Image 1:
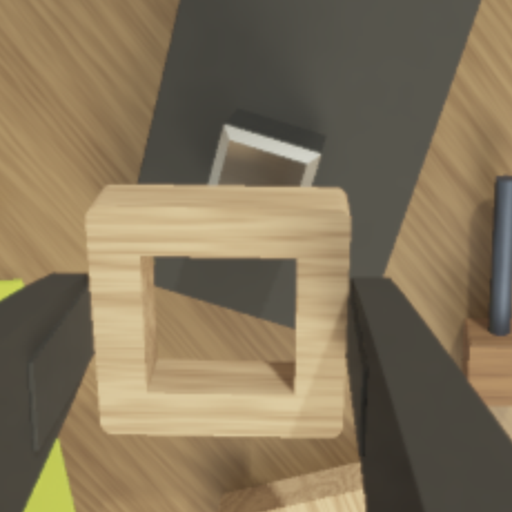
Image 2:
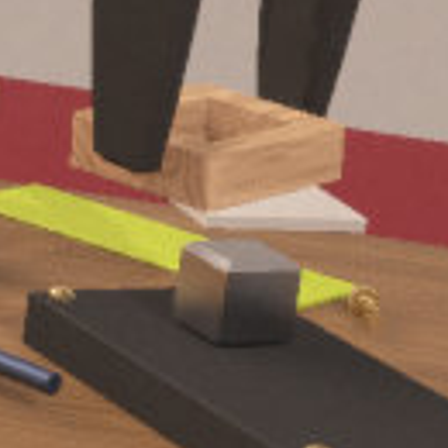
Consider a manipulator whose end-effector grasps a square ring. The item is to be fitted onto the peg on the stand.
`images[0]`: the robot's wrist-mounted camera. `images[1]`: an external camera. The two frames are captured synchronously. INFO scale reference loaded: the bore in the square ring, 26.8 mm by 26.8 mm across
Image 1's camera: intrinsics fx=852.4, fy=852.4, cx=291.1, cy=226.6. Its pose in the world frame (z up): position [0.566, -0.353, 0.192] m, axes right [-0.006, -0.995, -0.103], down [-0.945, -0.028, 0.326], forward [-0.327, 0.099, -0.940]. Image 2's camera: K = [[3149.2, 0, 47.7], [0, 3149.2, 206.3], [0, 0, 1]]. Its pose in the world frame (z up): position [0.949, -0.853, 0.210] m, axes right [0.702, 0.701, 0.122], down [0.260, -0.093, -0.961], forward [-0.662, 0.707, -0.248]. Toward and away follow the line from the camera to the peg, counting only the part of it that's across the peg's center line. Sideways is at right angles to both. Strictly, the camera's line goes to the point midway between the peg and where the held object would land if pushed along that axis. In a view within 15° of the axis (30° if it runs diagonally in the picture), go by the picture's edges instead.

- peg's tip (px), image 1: [257, 188]
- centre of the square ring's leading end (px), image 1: [225, 297]
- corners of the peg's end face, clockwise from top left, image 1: [229, 139], [307, 163], [285, 236], [209, 213]
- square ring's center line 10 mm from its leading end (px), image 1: [221, 321]
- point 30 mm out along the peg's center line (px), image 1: [232, 241]
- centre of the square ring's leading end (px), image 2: [205, 172]
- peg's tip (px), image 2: [242, 249]
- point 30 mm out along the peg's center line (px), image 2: [261, 119]
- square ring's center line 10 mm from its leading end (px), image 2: [208, 129]
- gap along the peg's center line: 12.8 mm
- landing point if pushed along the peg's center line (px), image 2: [198, 226]
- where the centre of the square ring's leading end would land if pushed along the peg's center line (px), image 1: [236, 272]
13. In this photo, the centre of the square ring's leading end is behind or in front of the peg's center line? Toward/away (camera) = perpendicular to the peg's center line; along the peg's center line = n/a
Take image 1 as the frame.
behind
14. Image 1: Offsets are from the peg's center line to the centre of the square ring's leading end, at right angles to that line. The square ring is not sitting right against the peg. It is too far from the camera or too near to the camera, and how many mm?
Too far from the camera, by 18.1 mm.
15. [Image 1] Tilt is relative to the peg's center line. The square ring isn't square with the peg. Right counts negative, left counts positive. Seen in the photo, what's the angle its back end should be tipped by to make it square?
5°
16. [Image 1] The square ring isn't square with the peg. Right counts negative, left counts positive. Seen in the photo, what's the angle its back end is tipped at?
-5°
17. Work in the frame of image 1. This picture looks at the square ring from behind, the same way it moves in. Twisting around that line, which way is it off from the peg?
Counterclockwise.
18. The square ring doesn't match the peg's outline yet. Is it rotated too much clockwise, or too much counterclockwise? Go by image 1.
It's rotated too much counterclockwise.
